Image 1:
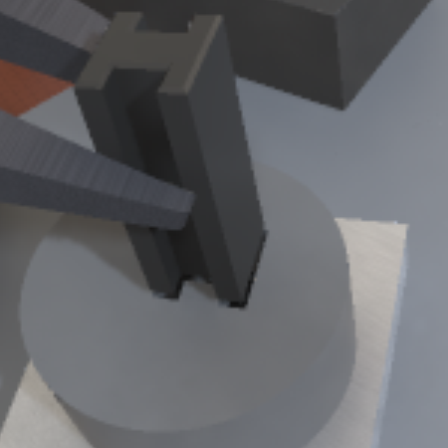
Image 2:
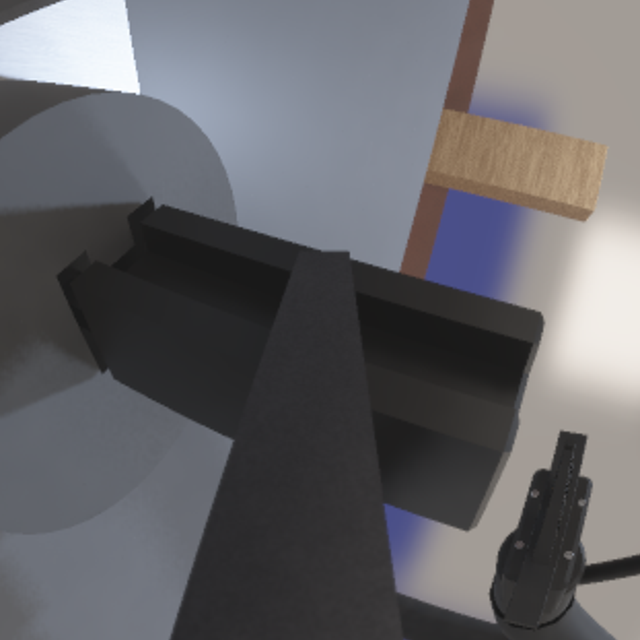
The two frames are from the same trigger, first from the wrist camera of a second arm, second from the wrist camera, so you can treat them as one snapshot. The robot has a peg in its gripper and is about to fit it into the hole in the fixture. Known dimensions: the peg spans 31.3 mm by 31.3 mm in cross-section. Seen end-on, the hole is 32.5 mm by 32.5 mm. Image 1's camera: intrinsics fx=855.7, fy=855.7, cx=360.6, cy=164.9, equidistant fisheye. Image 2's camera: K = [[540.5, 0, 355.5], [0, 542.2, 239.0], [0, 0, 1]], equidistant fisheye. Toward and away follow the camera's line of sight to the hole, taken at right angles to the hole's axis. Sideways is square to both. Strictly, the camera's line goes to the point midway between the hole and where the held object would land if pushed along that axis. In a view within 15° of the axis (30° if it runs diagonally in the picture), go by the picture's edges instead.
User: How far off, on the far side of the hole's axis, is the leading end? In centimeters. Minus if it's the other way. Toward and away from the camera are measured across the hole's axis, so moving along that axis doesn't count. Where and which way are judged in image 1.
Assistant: -0.05

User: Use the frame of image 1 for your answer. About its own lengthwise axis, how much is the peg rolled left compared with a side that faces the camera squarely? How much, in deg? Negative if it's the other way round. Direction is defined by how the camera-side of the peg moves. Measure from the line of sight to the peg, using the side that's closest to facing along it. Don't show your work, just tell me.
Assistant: 29

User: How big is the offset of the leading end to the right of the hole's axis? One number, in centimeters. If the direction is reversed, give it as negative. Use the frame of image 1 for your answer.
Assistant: -0.03

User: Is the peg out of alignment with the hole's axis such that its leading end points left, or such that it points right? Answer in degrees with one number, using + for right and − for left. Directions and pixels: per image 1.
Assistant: 0

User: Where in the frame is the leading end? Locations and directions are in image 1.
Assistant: [209, 260]

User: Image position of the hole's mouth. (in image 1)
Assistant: [210, 263]

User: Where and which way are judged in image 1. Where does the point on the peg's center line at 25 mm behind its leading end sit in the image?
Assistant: [194, 211]

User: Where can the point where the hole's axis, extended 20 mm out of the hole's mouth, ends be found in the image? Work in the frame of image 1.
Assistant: [199, 225]

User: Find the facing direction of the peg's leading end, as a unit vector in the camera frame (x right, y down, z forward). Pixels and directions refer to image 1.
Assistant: [0.05, 0.69, 0.73]

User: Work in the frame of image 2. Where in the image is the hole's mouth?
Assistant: [125, 286]

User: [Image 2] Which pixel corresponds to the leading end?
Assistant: [132, 291]

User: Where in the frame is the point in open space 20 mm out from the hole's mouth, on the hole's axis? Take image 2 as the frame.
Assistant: [187, 313]

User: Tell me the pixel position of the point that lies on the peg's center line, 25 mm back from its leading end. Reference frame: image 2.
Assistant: [214, 325]

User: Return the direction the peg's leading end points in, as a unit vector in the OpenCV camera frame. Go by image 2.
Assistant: [-0.91, -0.25, 0.32]

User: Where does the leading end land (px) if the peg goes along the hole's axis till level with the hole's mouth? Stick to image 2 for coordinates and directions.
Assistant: [125, 288]

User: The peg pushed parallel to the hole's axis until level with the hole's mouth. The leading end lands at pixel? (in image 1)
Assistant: [210, 264]

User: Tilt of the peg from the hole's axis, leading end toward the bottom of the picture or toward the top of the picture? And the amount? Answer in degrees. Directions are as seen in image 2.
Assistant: 0°

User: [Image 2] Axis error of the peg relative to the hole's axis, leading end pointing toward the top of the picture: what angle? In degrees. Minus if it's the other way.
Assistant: 0
